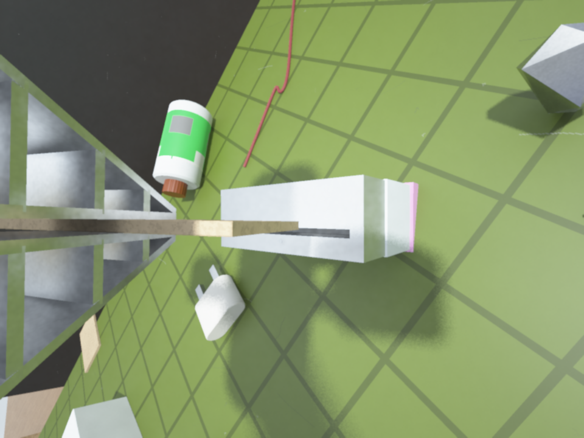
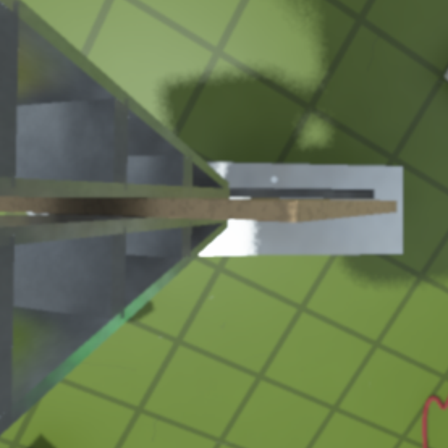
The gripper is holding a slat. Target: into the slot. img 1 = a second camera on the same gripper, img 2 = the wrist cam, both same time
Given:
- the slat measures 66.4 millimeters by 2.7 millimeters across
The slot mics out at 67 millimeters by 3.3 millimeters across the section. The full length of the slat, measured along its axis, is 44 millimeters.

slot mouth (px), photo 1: [280, 230]
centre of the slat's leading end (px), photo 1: [210, 223]
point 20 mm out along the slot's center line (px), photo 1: [245, 233]
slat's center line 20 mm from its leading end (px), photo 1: [170, 224]
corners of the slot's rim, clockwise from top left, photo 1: [232, 225], [349, 229], [349, 238], [232, 231]
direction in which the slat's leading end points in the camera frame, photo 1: [0.29, 0.01, 0.96]
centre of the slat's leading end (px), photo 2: [272, 203]
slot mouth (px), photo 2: [274, 192]
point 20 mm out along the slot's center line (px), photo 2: [260, 190]
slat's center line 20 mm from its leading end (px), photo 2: [214, 204]
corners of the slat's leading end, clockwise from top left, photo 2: [169, 196], [396, 200], [396, 212], [169, 206]
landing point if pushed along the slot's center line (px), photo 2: [290, 205]
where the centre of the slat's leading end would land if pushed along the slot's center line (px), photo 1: [271, 221]
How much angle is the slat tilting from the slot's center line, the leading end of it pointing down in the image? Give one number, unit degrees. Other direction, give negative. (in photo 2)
-1
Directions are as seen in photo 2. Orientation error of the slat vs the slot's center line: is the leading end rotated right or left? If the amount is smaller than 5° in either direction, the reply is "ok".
right
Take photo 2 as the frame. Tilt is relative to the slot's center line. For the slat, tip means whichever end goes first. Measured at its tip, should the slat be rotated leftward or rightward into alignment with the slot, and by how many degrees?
Leftward, 23°
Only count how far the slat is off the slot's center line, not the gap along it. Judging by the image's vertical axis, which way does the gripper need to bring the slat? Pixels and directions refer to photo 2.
Up
